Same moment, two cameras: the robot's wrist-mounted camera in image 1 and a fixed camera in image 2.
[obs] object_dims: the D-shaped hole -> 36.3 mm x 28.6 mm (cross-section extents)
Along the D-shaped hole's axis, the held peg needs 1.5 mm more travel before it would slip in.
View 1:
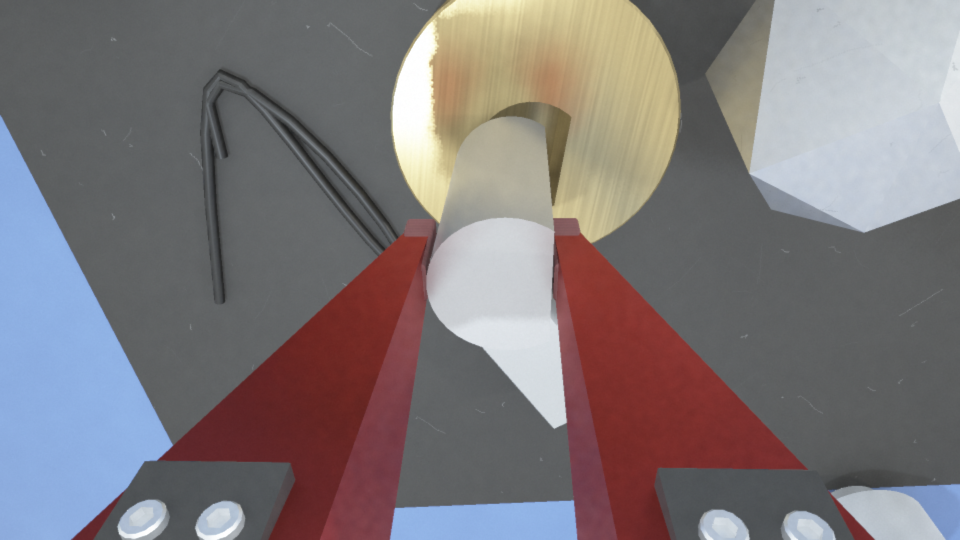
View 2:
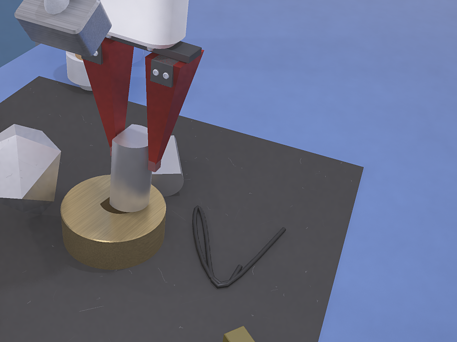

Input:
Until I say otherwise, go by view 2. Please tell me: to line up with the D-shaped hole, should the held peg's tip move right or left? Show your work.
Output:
Tip at (128, 199), D-shaped hole at (120, 200)
Gap along the axis ≈ 1.5 mm
Pushed straight in, it lands at (128, 200)
Its miss has a component of 8.2 px right
Scale that way ≈ 1.15 px/mm
Offset = 8.2 / 1.15 = 7.1 mm
Final answer: Left
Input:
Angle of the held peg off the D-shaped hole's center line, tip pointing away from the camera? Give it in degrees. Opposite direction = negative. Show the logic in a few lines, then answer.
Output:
If it were straight, the held peg would be seen about 50° from end-on
It's seen about 51° from end-on
Its rear end leans 51 - 50 = 1° farther from the camera, so its tip points closer to the camera
Final answer: -1
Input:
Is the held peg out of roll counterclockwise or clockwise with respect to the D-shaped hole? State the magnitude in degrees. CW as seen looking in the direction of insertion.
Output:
Counterclockwise, 8 degrees
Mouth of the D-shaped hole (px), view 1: (530, 159)
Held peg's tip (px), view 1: (510, 171)
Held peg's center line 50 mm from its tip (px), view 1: (507, 252)
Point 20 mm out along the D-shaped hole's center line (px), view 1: (532, 182)
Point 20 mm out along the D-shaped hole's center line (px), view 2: (120, 182)
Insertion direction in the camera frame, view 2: [-0.11, 0.80, 0.60]
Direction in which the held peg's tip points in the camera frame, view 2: [-0.15, 0.81, 0.57]
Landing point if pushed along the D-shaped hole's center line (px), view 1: (510, 170)
